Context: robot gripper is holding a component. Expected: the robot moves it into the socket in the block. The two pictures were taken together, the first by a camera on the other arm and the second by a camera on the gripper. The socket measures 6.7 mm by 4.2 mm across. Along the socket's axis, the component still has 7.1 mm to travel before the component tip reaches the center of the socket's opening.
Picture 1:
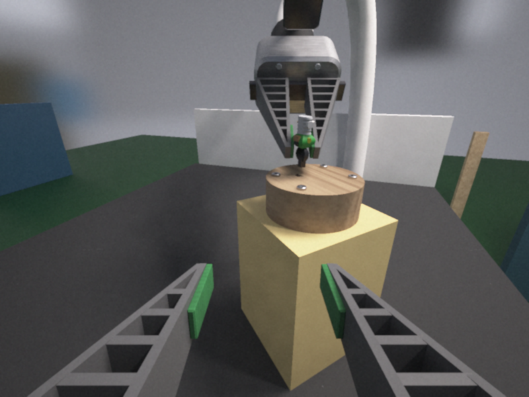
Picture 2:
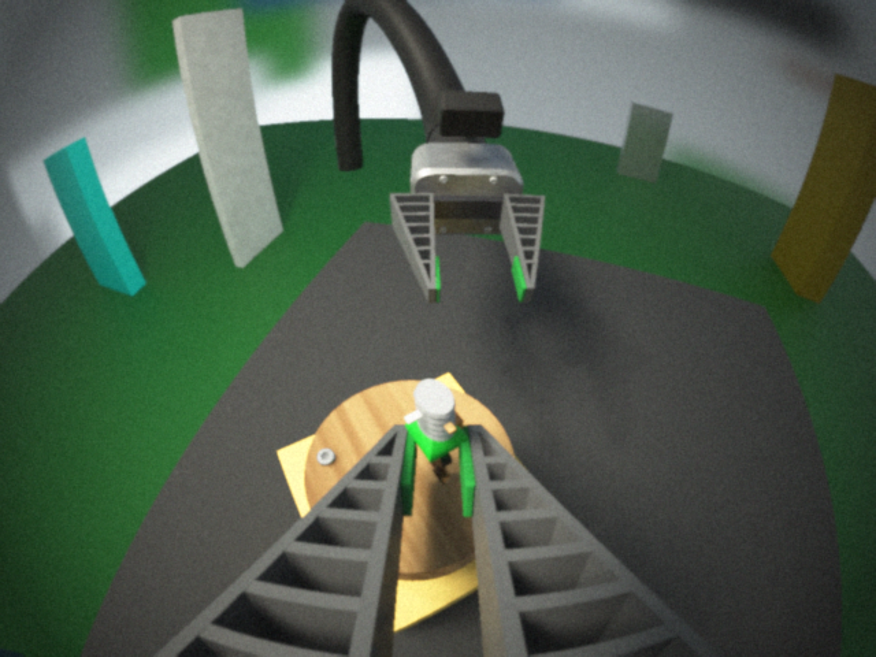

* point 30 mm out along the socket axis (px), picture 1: [300, 135]
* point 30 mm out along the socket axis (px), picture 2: [444, 431]
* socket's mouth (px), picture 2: [442, 474]

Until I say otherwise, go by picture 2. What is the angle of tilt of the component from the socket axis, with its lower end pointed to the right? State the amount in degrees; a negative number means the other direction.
1

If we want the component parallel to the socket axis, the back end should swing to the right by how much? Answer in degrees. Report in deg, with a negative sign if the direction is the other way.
1
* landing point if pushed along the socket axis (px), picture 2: [437, 473]
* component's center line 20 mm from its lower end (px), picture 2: [436, 432]
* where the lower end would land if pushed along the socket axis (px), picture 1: [300, 175]
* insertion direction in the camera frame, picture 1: [0.00, 0.92, 0.39]
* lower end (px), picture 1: [301, 166]
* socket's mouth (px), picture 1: [298, 175]
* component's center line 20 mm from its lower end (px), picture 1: [303, 140]
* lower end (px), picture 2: [437, 464]

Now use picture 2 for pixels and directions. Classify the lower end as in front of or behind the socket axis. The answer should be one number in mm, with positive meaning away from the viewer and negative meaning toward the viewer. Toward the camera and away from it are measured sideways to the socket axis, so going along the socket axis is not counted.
0

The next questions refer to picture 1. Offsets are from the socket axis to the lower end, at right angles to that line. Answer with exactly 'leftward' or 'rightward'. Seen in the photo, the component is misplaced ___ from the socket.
rightward
